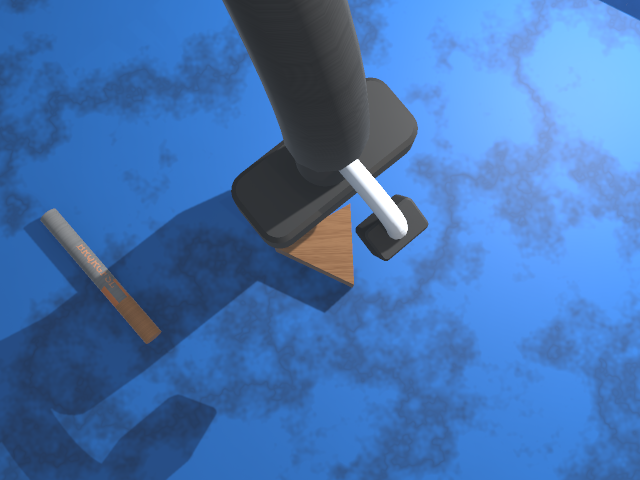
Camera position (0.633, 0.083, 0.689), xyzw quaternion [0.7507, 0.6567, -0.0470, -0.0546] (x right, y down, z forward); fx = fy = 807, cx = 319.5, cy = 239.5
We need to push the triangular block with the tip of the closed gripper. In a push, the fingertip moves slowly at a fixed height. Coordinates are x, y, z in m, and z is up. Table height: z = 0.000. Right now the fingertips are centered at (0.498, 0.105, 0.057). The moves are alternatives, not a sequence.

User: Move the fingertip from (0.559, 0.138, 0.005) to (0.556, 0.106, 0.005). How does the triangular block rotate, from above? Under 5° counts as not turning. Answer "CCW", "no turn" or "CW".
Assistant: CW

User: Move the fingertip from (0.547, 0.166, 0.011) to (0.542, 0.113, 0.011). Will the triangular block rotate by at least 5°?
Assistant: No

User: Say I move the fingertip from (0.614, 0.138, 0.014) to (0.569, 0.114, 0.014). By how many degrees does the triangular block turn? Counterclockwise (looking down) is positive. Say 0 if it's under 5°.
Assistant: 0
